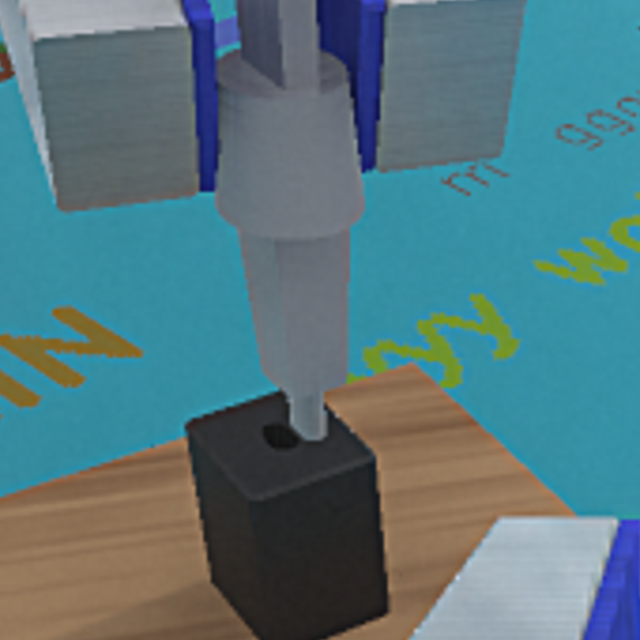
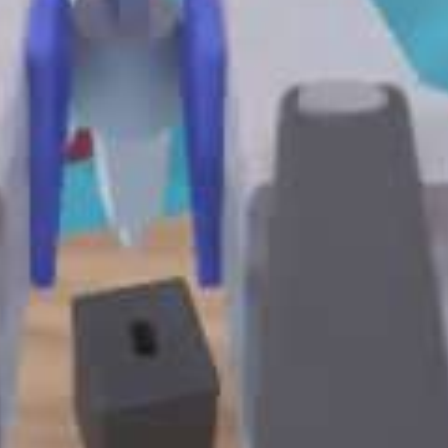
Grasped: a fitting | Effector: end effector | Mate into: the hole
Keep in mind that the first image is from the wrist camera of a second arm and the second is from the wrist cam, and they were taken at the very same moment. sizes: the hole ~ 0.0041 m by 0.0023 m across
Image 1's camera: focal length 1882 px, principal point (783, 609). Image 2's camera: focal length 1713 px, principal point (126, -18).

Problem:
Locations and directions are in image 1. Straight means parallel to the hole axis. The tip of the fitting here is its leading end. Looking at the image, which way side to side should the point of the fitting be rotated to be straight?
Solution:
Right
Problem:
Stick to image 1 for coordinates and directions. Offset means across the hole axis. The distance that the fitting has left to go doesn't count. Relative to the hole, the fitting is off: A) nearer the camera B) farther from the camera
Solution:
A
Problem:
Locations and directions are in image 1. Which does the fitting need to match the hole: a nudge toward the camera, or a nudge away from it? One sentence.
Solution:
It needs a nudge away from the camera.
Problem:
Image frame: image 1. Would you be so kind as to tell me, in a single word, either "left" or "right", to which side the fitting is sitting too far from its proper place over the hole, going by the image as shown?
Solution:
right
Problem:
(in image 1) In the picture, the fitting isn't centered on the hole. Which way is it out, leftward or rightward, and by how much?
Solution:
Rightward, 2.3 mm
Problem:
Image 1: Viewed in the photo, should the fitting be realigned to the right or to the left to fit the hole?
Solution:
Left
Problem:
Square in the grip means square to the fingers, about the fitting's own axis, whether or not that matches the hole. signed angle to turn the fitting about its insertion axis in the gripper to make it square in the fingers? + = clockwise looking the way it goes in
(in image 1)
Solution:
+16°
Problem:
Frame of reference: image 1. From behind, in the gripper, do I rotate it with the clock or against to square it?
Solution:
with
